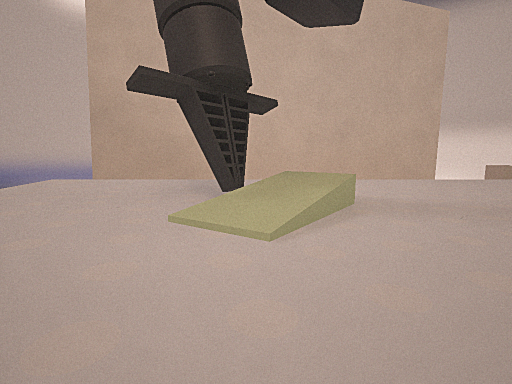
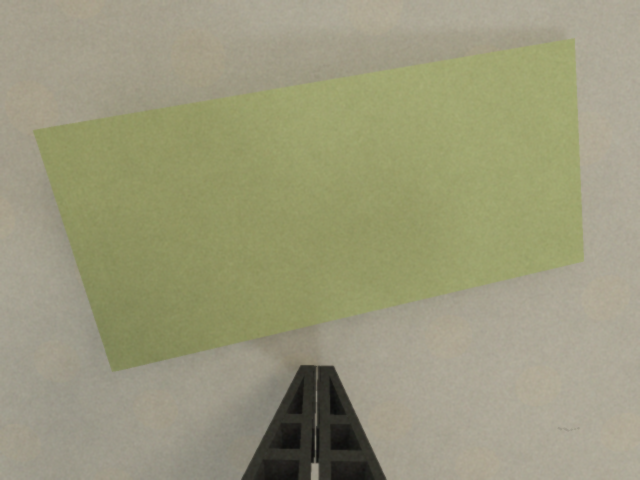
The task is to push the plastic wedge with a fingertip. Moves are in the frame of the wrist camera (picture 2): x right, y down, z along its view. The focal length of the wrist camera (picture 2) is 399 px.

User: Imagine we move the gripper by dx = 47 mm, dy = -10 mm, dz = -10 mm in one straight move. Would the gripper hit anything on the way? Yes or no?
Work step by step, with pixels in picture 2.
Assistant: Path of the gripper's tip: (316, 383) to (512, 357)
Height above the table: 8 mm to 15 mm
Nothing is in the way.
Answer: No

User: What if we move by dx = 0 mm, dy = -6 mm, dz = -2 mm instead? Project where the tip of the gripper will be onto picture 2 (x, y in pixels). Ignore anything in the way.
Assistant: (316, 364)
